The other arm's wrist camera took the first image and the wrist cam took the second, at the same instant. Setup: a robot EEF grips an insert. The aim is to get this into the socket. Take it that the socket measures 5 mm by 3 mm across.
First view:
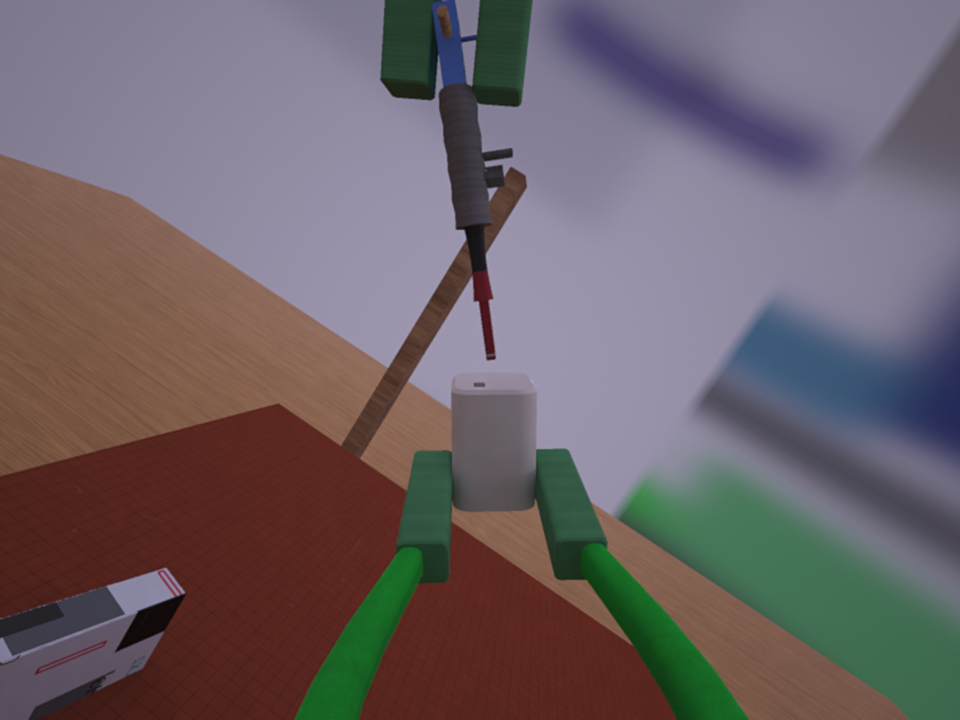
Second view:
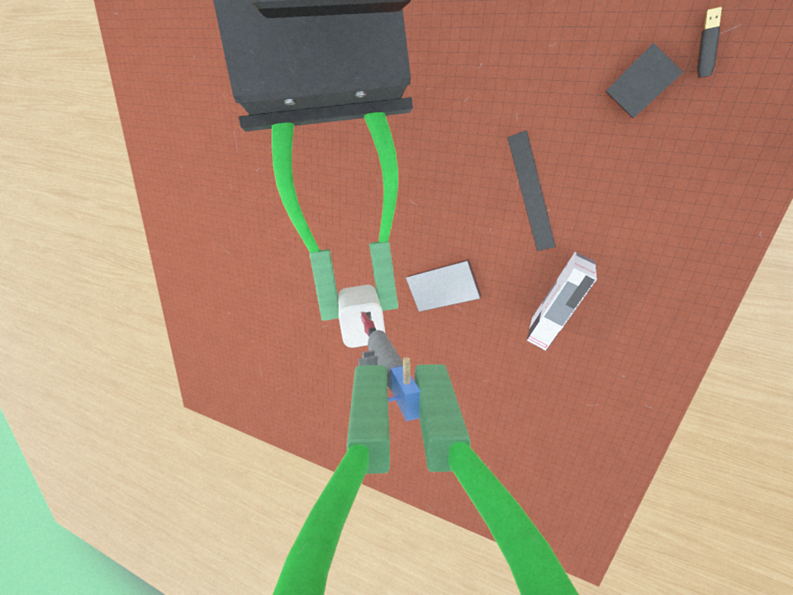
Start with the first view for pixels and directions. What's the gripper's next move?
Swing the insert's rear end 7.5° right, pivoting on its leading end. Roll it 4.9° counterclockwise, as seen from its rear end. Shift the insert 3.2 mm left and 3.9 mm to the far side. Then slide it straight in.
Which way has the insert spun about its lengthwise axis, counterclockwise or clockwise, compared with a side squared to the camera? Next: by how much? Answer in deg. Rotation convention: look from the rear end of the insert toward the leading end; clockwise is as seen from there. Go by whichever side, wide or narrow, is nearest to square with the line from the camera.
Hard to tell from this view: somewhere between 22.0° clockwise and 5.0° counterclockwise. A closer look or another angle would help.
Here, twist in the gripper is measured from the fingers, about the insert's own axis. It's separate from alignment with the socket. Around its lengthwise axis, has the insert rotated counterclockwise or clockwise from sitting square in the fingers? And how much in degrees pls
Can't tell exactly from this view: somewhere between 5.0° clockwise and 23.0° counterclockwise. A closer look or another angle would help.
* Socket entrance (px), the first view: (479, 384)
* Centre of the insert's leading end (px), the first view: (491, 358)
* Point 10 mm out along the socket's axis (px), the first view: (479, 347)
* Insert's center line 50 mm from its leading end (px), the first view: (464, 153)
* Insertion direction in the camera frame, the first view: [0.00, 0.98, 0.18]
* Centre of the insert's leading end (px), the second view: (362, 315)
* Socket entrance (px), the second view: (368, 316)
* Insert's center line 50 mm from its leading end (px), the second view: (388, 361)
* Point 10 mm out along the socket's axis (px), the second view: (370, 323)
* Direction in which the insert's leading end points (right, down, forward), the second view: [-0.28, -0.32, 0.91]
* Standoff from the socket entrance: 7.7 mm
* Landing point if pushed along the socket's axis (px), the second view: (361, 310)
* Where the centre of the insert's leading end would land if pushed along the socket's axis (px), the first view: (491, 388)
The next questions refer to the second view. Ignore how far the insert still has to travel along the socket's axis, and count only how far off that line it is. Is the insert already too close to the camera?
Yes
